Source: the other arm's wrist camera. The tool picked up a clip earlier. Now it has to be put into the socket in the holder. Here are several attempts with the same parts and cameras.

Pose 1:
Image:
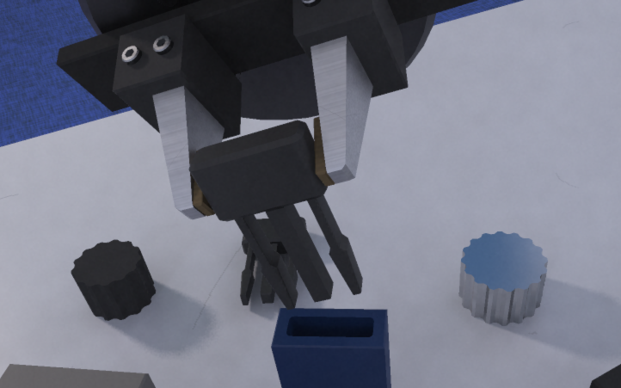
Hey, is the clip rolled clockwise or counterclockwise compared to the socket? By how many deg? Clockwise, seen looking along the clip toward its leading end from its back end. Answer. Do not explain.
1.7 degrees counterclockwise

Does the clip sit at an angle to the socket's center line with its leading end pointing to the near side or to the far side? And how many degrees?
8.7 degrees to the near side

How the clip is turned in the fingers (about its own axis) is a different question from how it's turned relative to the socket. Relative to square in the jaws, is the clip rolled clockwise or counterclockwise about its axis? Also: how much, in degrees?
1.7 degrees counterclockwise

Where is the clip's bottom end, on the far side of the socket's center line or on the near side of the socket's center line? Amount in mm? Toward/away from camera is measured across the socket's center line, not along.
0.0 mm

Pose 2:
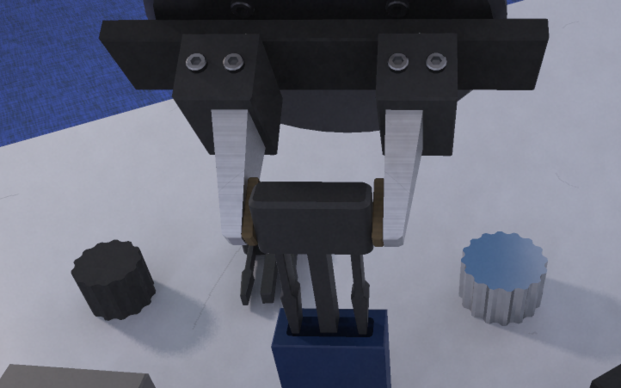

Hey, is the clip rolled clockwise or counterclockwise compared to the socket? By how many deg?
0.0 degrees

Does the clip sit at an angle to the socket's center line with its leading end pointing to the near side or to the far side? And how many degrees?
0.0 degrees

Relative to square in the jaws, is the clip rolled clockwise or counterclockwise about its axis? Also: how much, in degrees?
0.0 degrees

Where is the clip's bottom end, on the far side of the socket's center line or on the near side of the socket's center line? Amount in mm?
0.0 mm

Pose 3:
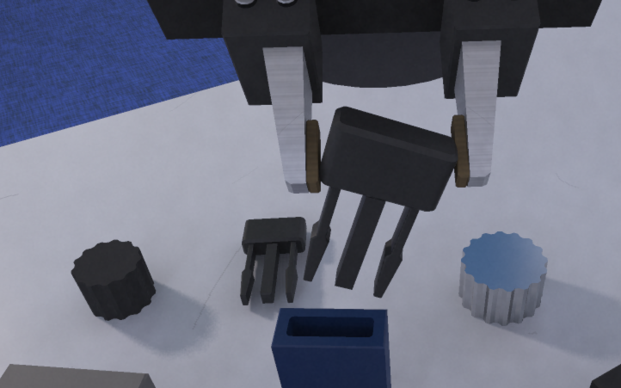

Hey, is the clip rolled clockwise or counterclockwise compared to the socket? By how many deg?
1.0 degrees counterclockwise

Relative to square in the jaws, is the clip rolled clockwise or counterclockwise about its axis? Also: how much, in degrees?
3.7 degrees clockwise

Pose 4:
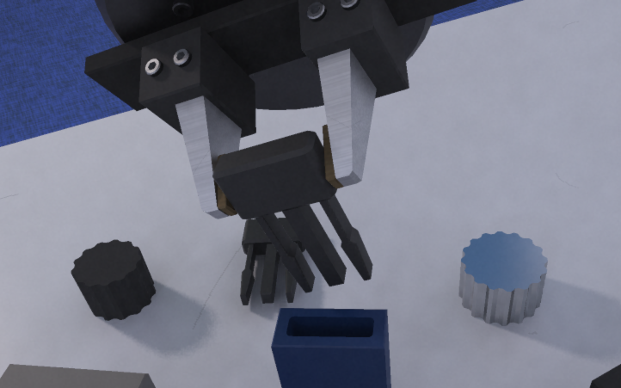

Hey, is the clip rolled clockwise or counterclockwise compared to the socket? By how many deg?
1.1 degrees clockwise

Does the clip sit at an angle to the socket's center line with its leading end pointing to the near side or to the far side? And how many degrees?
3.7 degrees to the near side

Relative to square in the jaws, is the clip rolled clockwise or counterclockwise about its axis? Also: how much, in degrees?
0.0 degrees

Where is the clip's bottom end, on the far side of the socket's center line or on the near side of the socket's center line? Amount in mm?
13.0 mm to the far side

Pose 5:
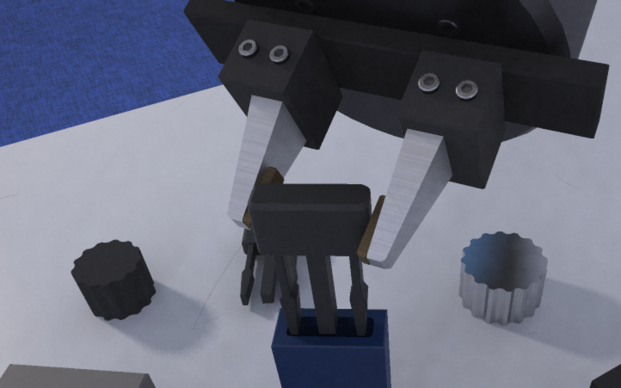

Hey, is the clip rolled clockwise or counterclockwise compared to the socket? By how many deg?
0.0 degrees

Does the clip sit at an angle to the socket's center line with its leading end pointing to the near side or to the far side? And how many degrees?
0.0 degrees

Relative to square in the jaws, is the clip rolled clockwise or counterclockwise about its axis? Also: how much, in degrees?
21.1 degrees counterclockwise

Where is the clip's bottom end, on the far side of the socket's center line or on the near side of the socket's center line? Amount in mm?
0.1 mm to the far side
